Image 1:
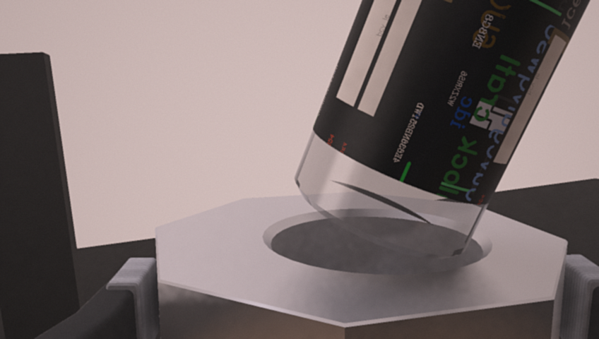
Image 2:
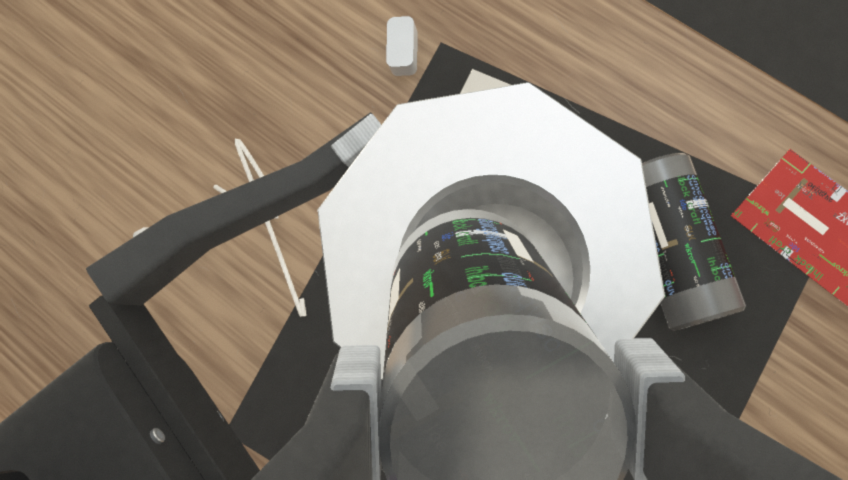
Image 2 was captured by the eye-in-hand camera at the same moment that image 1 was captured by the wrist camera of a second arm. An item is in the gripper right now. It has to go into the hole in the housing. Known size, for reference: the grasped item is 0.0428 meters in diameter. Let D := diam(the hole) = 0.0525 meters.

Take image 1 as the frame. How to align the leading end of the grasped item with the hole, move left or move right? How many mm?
0 mm

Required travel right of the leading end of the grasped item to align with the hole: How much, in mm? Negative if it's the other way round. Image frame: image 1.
0

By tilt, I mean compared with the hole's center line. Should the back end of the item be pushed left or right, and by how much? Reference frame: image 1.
Left, 21°

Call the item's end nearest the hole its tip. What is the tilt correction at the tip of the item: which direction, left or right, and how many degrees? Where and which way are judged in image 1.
Right, 21°

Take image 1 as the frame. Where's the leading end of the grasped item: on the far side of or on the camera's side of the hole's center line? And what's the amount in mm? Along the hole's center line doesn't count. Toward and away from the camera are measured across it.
Camera's side, 8 mm

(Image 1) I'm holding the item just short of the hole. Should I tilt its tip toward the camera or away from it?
Toward the camera.
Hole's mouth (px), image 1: (374, 234)
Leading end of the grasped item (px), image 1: (376, 215)
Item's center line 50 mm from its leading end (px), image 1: (467, 7)
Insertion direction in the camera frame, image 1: [0.00, 0.98, 0.17]
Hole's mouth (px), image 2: (492, 269)
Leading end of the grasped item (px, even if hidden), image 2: (467, 282)
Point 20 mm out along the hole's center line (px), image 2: (489, 263)
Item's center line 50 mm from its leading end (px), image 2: (483, 345)
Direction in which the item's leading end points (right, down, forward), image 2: [-0.02, -0.23, 0.97]
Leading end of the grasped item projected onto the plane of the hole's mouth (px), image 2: (468, 283)
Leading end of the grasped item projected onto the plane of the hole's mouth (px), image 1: (375, 244)
